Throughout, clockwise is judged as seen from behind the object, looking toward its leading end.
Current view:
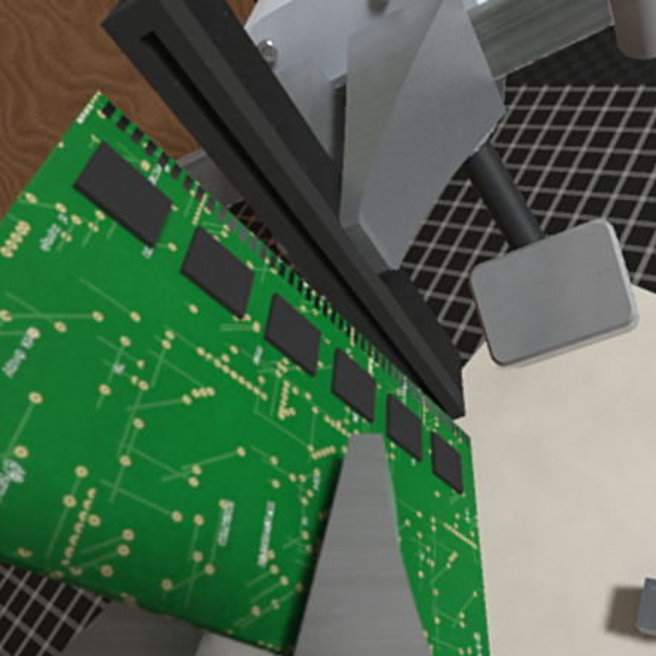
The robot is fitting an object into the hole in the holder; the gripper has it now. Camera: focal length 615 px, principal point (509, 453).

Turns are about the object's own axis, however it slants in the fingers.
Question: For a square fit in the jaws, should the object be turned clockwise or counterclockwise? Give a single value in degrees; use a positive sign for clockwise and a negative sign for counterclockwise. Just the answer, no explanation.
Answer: 31
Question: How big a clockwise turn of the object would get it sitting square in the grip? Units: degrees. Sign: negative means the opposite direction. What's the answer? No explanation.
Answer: 31
